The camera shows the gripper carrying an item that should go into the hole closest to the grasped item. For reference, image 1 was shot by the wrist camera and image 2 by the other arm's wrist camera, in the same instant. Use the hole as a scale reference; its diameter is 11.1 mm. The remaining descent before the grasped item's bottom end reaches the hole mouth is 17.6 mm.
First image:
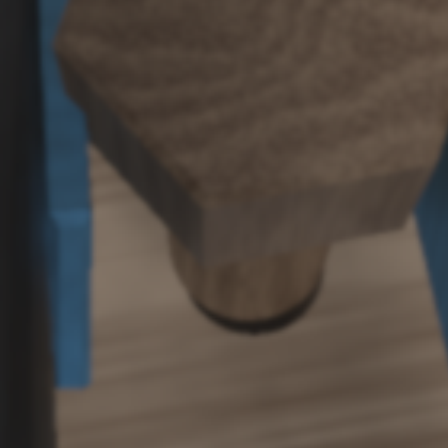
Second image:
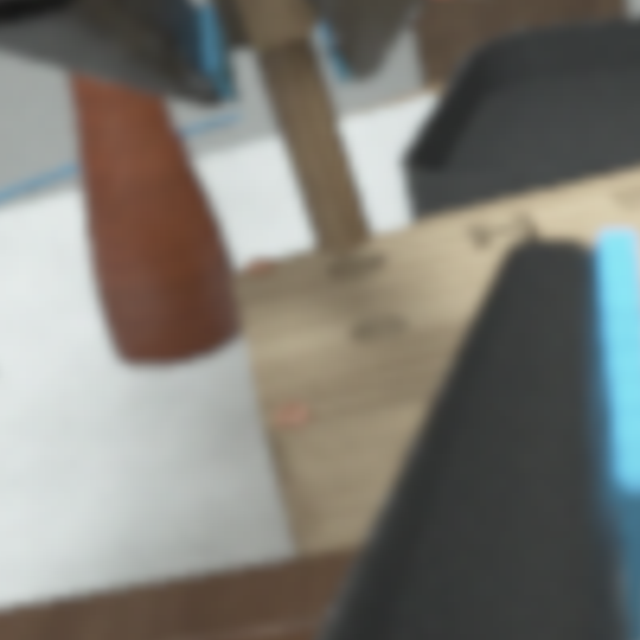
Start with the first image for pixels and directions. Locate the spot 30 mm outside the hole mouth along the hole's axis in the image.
(307, 181)

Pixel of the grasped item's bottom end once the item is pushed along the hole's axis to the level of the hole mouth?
(221, 283)

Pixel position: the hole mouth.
(252, 263)

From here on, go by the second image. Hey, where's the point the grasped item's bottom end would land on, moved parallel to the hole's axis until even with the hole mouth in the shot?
(365, 334)

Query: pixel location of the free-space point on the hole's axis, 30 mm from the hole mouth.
(344, 172)

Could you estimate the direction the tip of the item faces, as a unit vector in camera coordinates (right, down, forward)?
[0.26, 0.86, 0.44]

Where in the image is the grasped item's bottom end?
(345, 243)

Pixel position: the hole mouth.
(378, 328)

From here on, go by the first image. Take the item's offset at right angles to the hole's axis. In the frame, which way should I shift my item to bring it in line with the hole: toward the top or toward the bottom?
top

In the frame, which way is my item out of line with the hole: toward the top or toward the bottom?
bottom

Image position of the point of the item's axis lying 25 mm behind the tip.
(258, 152)

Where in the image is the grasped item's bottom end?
(247, 241)

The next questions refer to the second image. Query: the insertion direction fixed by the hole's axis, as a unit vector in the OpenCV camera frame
[0.17, 0.87, 0.46]
